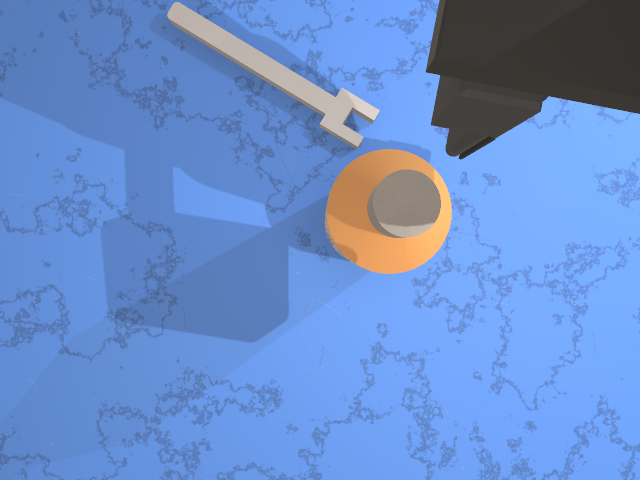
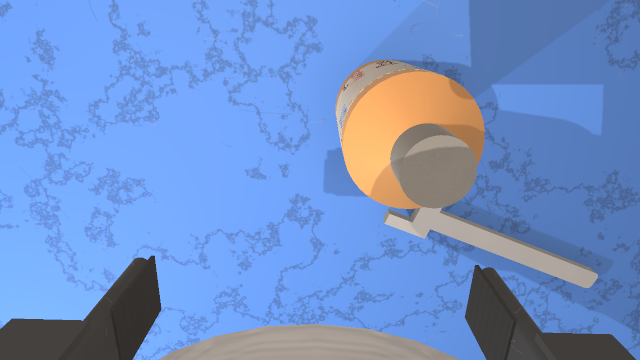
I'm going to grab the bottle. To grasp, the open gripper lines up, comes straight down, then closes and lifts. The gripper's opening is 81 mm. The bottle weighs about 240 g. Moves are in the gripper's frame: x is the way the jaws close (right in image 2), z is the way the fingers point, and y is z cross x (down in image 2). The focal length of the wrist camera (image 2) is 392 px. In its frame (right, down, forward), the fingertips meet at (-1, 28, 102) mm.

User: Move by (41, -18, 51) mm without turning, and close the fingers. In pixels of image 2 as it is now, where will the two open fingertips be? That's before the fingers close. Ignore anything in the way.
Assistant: (319, 160) and (538, 167)

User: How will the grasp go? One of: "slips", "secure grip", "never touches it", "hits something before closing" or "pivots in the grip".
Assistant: secure grip

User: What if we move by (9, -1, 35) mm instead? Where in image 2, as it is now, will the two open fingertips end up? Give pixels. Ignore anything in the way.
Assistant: (224, 220) and (461, 227)

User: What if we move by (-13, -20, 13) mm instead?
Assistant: (119, 190) and (415, 199)
